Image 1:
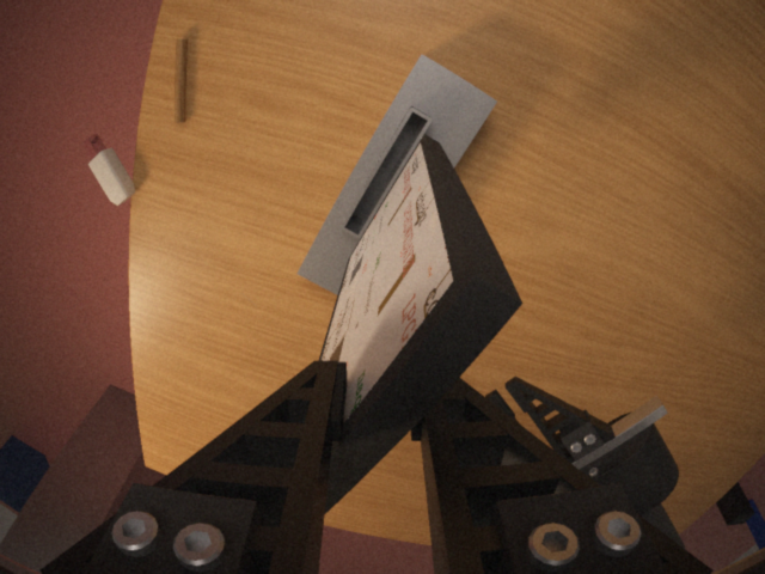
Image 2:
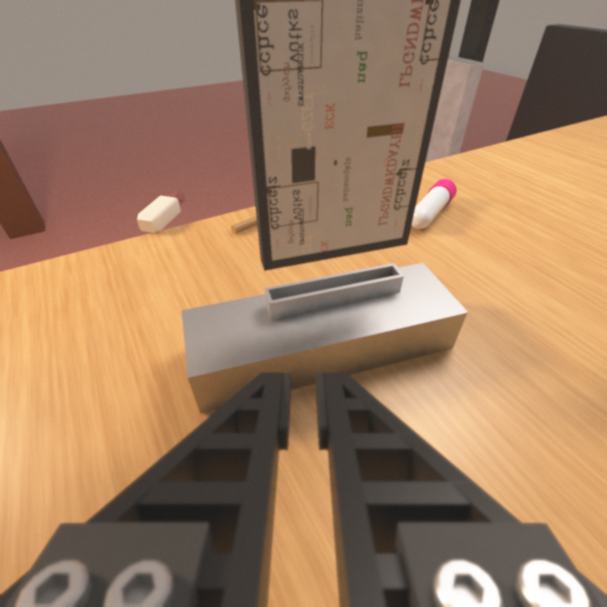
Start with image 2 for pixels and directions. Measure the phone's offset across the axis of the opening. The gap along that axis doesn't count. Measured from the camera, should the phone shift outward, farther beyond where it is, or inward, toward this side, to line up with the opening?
Outward

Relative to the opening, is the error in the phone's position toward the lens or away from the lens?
Toward the lens

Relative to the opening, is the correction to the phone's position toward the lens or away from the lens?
Away from the lens

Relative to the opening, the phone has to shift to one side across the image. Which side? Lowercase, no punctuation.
right

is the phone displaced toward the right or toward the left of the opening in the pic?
toward the left

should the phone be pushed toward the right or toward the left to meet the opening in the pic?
toward the right

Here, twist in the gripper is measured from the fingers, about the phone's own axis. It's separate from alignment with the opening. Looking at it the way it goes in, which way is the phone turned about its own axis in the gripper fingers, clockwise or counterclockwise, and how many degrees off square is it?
30° clockwise

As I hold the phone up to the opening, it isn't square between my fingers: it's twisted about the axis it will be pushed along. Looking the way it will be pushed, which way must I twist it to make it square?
Counterclockwise
